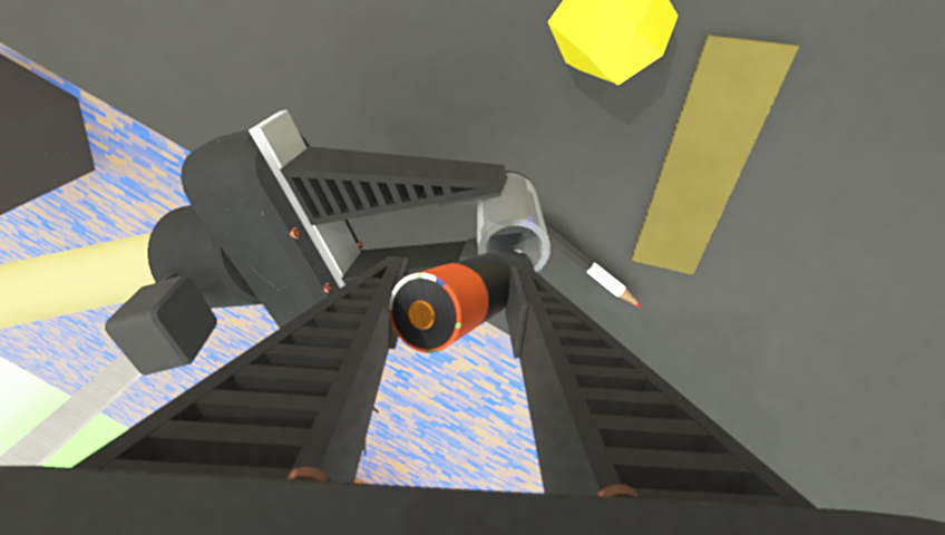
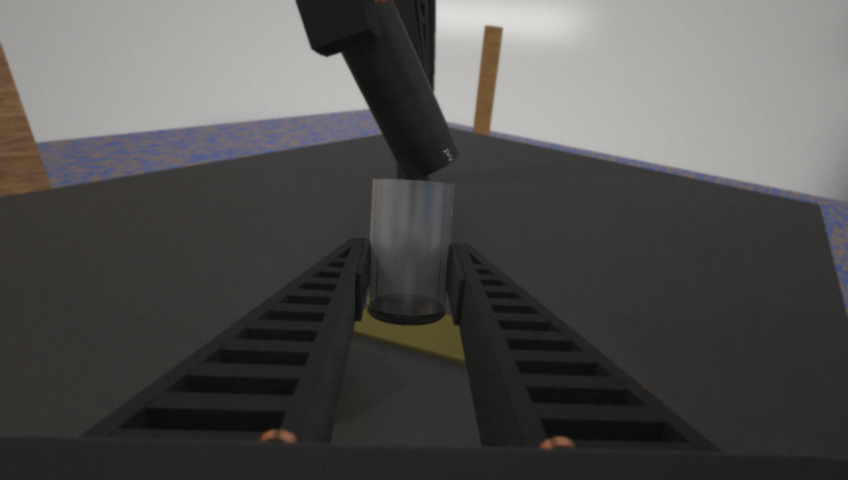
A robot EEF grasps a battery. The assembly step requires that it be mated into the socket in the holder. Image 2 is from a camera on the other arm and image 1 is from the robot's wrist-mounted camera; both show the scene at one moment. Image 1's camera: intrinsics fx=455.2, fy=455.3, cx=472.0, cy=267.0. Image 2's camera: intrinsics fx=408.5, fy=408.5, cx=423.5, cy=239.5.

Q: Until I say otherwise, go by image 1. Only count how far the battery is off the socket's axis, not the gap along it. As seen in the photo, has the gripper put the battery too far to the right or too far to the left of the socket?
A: It has put it too far to the left.
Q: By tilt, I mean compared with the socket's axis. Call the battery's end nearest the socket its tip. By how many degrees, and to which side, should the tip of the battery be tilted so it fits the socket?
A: 19° to the left
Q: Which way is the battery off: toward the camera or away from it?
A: Away from the camera, 6.5 mm.
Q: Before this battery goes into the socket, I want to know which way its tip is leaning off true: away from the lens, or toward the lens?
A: Away from the lens
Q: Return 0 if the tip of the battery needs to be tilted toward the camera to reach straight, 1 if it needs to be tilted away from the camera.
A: 0
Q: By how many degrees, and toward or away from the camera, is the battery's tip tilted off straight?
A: 29 degrees, away from the camera.
